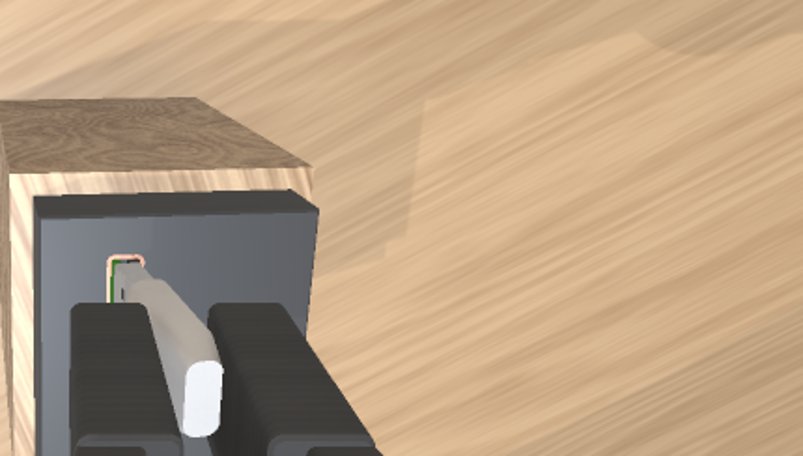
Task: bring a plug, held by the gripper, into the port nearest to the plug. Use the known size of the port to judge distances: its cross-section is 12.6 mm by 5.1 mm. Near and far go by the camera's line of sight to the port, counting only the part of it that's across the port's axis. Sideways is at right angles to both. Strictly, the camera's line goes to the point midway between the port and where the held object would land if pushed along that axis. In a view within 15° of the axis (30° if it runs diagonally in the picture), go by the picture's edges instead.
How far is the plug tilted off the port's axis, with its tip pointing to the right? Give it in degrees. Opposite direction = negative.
-5
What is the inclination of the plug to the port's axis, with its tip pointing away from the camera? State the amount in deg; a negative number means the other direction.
-2
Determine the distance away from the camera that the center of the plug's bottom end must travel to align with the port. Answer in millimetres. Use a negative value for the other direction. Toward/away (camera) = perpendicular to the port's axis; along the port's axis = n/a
0.0
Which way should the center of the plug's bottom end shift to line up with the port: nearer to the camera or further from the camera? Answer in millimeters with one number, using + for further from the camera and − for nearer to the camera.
0.0
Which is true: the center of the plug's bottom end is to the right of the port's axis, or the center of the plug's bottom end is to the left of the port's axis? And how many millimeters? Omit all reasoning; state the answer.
0.0 mm
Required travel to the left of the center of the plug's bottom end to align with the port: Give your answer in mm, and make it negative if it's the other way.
0.0
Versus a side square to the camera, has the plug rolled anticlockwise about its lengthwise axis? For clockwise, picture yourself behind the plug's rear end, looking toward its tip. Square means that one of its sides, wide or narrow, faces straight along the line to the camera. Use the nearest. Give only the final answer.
No
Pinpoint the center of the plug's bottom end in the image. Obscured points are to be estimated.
[126, 295]
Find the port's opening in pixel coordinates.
[124, 292]
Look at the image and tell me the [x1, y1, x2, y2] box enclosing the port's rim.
[109, 258, 140, 326]
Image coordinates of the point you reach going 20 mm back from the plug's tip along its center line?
[162, 345]
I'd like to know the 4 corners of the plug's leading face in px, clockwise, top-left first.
[114, 263], [139, 261], [137, 326], [112, 328]
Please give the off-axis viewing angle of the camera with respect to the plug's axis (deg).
27
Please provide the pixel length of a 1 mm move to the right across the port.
5.8
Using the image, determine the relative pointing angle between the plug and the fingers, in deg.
11
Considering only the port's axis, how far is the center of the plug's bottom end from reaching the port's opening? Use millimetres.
1.3 mm
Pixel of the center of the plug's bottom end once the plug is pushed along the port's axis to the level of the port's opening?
[124, 292]
